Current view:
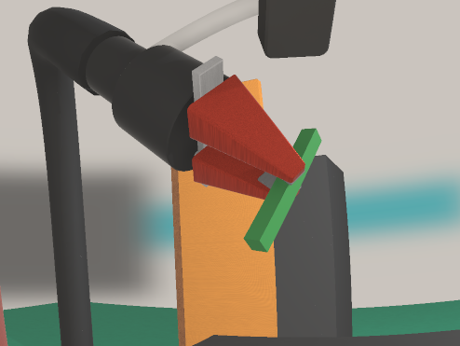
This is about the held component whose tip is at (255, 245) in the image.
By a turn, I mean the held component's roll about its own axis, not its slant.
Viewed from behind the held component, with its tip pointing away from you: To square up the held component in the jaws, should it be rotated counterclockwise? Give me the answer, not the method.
Yes
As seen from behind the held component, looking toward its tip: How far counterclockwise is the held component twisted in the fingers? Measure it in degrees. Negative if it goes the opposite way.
-30.4
